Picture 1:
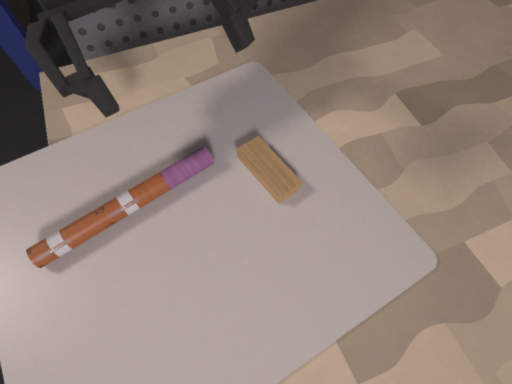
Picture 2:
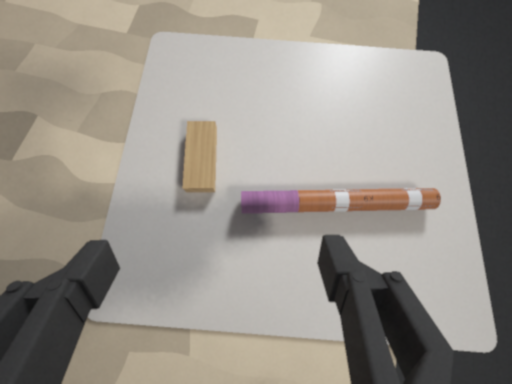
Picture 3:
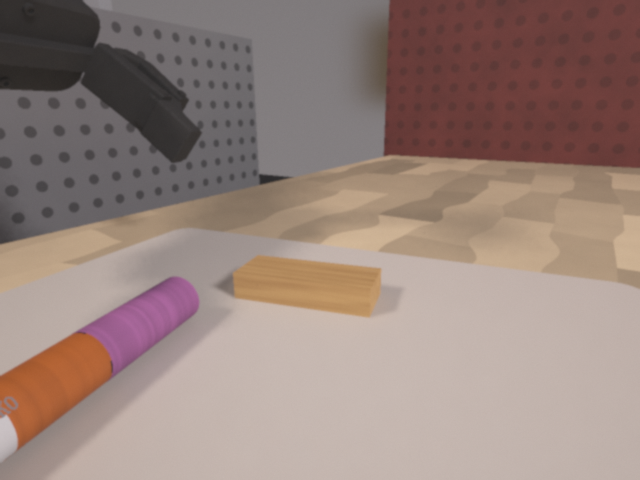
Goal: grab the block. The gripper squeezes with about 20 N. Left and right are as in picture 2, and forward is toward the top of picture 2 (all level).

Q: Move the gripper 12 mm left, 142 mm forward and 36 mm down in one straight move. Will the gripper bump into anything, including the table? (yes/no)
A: no
